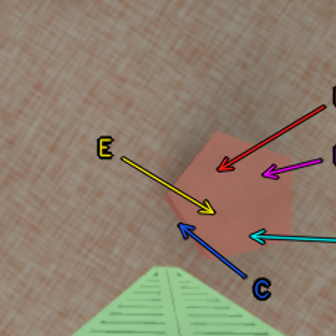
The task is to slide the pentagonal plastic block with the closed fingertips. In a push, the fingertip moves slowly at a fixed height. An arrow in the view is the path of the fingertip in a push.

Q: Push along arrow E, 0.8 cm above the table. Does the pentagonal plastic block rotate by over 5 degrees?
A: Yes
